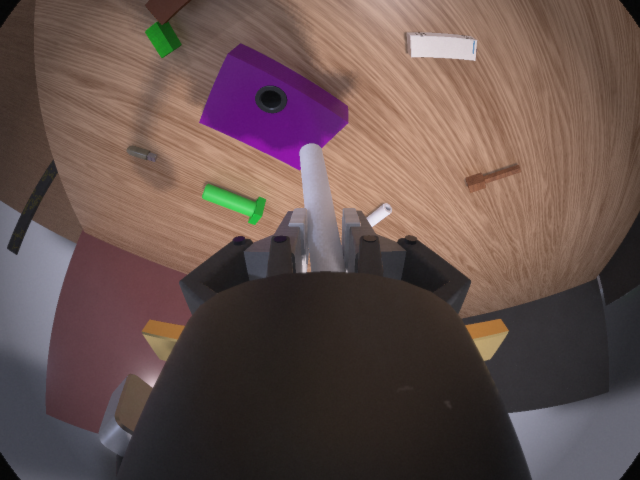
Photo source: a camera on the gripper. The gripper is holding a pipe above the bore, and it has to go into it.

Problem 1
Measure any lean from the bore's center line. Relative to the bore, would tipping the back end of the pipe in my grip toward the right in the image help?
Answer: No
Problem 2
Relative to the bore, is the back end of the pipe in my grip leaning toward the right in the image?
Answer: Yes
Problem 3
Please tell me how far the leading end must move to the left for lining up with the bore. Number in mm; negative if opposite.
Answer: +38.3
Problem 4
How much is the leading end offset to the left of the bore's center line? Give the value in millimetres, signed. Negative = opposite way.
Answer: -38.3
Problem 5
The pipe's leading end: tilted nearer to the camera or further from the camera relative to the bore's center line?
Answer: Further
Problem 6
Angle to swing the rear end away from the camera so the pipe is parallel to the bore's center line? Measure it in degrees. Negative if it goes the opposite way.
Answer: +8
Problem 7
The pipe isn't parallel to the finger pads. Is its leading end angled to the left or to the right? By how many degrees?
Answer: 7° left
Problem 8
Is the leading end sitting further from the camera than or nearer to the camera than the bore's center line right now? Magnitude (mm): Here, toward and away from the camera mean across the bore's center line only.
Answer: 7.6 mm further
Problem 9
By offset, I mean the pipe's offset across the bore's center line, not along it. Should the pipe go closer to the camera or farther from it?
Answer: Closer
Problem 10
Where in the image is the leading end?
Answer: (310, 152)
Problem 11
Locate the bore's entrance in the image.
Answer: (270, 100)
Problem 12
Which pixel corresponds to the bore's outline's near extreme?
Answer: (272, 91)
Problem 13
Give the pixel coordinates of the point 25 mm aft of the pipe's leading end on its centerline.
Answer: (314, 176)
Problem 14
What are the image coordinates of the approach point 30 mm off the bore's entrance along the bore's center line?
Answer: (260, 121)
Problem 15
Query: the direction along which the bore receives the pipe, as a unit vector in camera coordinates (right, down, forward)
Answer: [0.07, -0.88, 0.47]
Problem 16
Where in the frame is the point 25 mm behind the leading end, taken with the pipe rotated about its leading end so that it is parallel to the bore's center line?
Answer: (307, 179)
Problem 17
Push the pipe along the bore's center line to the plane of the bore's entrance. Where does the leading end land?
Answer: (315, 120)
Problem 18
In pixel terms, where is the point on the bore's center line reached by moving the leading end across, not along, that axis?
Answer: (257, 130)
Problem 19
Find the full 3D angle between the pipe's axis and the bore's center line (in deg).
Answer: 12
